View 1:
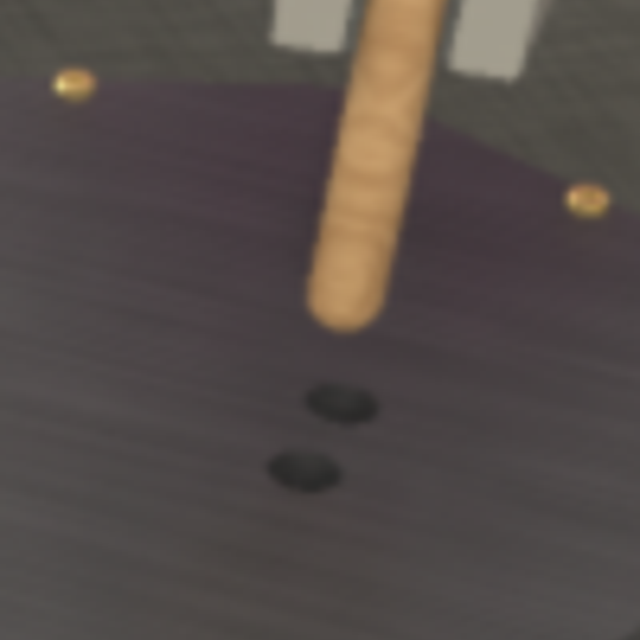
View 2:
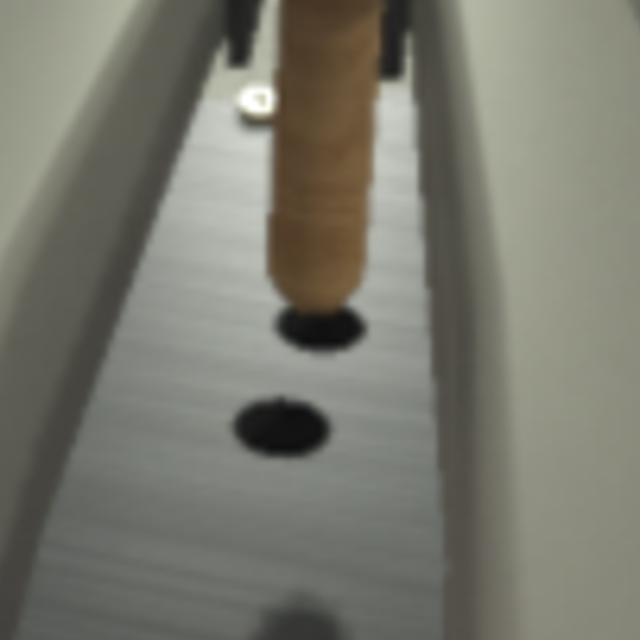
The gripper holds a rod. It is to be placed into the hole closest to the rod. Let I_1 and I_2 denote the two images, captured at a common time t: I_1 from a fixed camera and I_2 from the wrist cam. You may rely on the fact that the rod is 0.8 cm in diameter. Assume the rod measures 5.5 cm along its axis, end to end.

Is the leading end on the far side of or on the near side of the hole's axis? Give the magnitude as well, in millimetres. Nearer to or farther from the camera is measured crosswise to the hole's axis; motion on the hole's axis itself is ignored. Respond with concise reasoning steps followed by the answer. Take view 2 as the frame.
View 2: leading end at (313, 302), hole at (282, 427)
View 1: leading end at (340, 324), hole at (342, 404)
Let g be the gap along the axis, d the offset away from view 2's camera, and s the offset to the right in view 2
s ≈ 2.0 mm
In view 2 it looks 10.3 mm out along the axis: 0.77 g + 0.64 d - 0.01 s = 10.3
In view 1 it looks 8.4 mm out along the axis: 0.85 g - 0.52 d - 0.02 s = 8.4
Solving: g = 11.4 mm, d = 2.4 mm
Answer: 2.4 mm to the far side
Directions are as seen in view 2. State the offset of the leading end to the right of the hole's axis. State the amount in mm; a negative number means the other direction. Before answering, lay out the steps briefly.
Leading end at (313, 302), hole at (282, 427)
Gap along the axis ≈ 11.4 mm
Pushed straight in, it lands at (307, 410)
Its miss has a component of 24.5 px right
Scale that way ≈ 12.08 px/mm
Offset = 24.5 / 12.08 = 2.0 mm
Answer: 2.0
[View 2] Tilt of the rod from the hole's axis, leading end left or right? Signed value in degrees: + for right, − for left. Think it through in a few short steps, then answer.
Leading end at (313, 302)
20 mm back along its center line: (326, 88)
If it were straight, that would be at (326, 88)
The difference has a component of 0.0 px right
At about 13.32 px/mm, that's 0.0 / 13.32 = 0.0 mm
Its upper end leans asin(0.0 / 20) = 0° that way
Answer: 0
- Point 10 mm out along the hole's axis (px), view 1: (358, 326)
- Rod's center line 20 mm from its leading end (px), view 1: (373, 161)
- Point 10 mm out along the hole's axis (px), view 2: (286, 332)
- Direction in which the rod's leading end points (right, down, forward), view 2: [-0.08, 0.92, 0.38]
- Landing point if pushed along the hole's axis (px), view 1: (321, 413)
